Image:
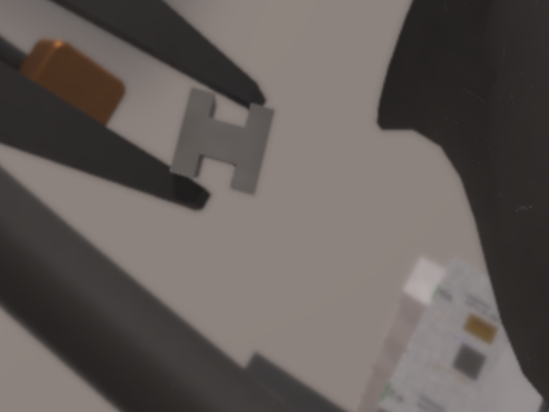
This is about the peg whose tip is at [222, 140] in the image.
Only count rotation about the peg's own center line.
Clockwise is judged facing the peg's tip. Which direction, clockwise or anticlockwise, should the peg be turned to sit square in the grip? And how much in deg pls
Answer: 16° clockwise
